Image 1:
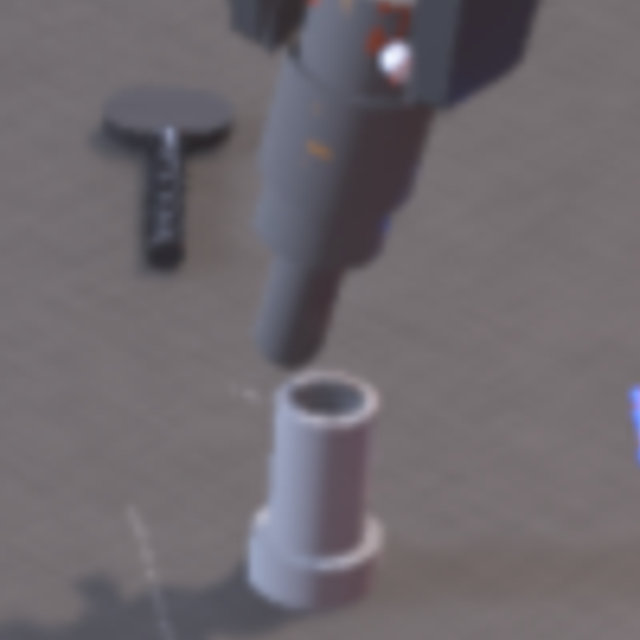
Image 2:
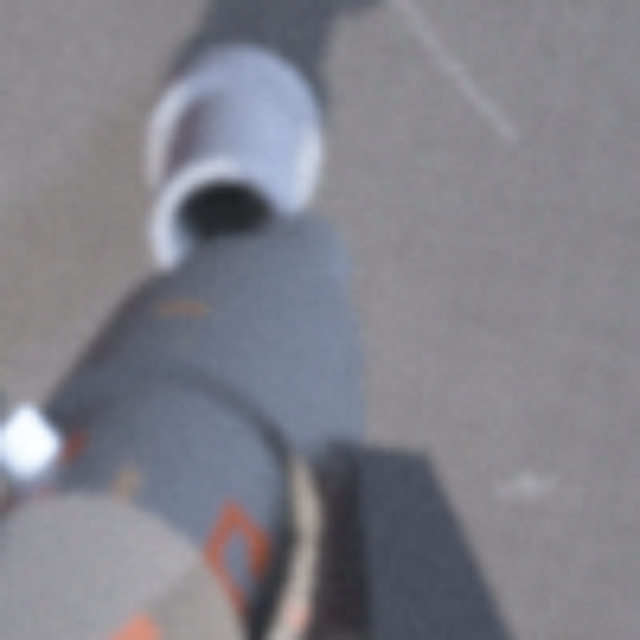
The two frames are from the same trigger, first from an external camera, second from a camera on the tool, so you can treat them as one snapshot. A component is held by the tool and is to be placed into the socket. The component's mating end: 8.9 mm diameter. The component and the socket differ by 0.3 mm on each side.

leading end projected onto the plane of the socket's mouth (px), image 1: (282, 381)
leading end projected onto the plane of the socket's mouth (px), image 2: (302, 236)

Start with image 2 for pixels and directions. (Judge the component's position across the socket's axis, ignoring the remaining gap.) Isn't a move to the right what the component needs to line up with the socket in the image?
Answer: No

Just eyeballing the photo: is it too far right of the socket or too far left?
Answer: It's too far right.

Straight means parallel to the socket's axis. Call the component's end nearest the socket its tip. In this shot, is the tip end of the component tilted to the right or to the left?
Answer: It's tilted to the right.

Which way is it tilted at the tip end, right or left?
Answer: right
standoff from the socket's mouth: 4.1 mm
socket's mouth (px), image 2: (223, 233)
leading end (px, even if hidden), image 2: (302, 255)
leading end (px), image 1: (285, 353)
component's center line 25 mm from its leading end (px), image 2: (236, 381)

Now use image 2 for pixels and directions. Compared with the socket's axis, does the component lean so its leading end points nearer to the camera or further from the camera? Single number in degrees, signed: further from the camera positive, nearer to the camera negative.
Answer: 1
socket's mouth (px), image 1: (328, 397)

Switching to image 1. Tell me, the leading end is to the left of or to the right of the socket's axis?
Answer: left

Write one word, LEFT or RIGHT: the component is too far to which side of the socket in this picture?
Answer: LEFT
